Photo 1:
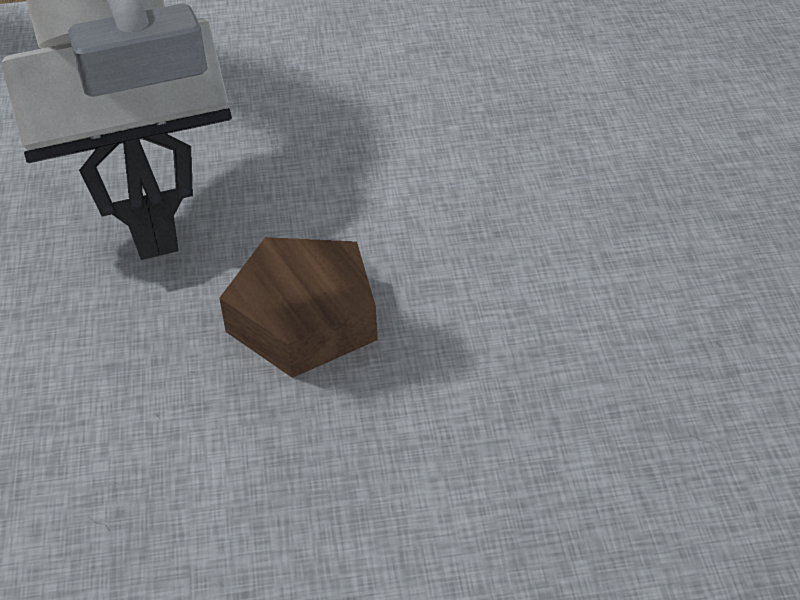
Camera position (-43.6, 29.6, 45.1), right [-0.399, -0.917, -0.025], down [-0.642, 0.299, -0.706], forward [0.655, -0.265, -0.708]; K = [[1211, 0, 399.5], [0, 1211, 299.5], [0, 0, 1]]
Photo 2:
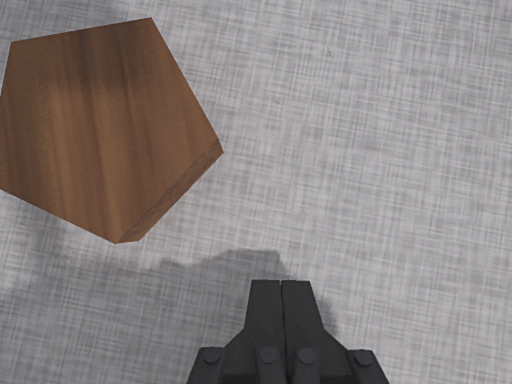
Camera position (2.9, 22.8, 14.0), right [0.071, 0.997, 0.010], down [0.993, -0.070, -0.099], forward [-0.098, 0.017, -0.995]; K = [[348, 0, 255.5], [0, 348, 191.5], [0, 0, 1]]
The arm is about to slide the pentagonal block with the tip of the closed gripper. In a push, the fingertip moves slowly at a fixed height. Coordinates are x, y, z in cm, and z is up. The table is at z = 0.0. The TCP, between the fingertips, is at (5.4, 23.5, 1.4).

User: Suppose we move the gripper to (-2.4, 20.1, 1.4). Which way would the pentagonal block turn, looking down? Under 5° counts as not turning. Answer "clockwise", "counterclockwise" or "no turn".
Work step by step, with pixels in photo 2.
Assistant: The push goes from (279, 295) to (171, 89).
In photo 2, it goes mostly up.
The center of mass is at (110, 132).
The push's line passes right of the center of mass.
Pushing up, right of the center of mass, turns it counterclockwise.
Answer: counterclockwise

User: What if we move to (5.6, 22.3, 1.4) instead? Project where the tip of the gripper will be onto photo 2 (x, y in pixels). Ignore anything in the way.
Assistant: (244, 305)
